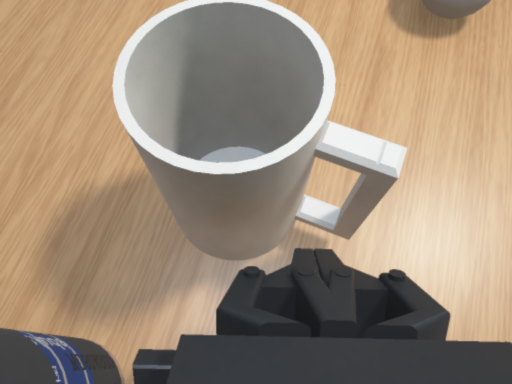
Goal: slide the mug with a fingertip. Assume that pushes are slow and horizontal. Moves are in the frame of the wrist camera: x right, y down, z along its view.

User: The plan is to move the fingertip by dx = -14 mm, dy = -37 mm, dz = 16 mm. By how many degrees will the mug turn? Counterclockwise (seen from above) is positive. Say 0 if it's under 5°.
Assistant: 0
